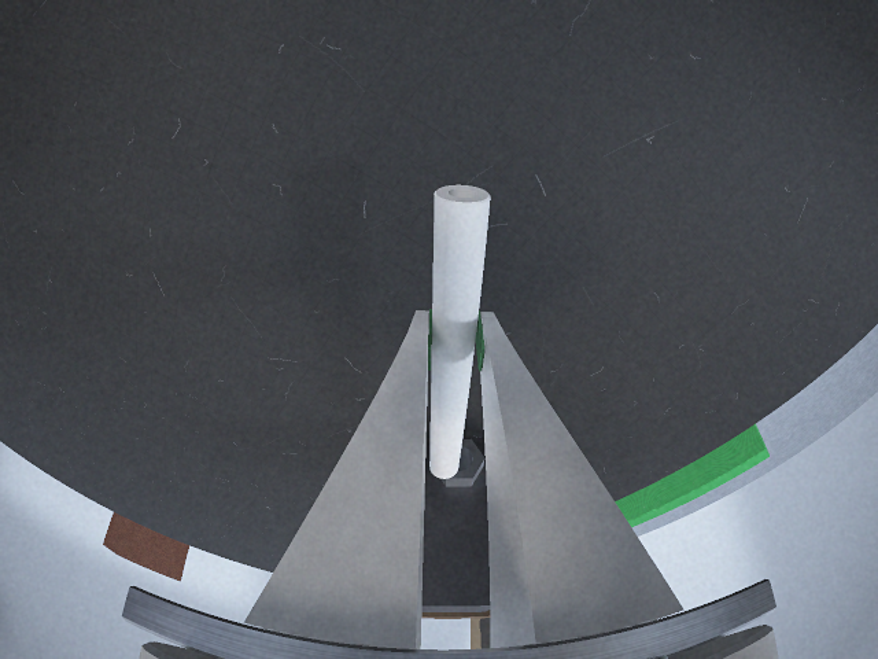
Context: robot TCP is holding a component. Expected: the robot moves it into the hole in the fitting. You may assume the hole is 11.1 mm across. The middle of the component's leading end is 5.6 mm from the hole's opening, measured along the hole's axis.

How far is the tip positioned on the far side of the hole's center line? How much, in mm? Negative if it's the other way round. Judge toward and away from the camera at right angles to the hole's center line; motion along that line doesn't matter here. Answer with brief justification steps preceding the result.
Tip at (444, 466), hole at (459, 458)
Gap along the axis ≈ 5.6 mm
Pushed straight in, it lands at (443, 472)
Its miss has a component of 15.2 px towards the camera
Scale that way ≈ 2.26 px/mm
Offset = 15.2 / 2.26 = 6.7 mm
So: -6.7
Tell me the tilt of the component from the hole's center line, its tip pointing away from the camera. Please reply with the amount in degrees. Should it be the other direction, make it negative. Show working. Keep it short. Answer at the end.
If it were straight, the component would be seen about 26° from end-on
It's seen about 29° from end-on
Its back end leans 29 - 26 = 3° away from the camera, so its tip points towards the camera
So: -3
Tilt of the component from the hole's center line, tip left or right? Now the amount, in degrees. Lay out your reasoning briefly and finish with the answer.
Tip at (444, 466)
50 mm back along its center line: (451, 375)
If it were straight, that would be at (446, 382)
The difference has a component of 3.5 px right
At about 3.71 px/mm, that's 3.5 / 3.71 = 0.9 mm
Its back end leans asin(0.9 / 50) = 1° that way, so its tip points left
So: left, 1°
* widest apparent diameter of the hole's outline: 28 px
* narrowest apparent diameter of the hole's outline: 24 px
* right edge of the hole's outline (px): (473, 459)
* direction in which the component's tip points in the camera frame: [-0.01, 0.75, 0.66]
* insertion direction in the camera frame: [0.01, 0.71, 0.70]
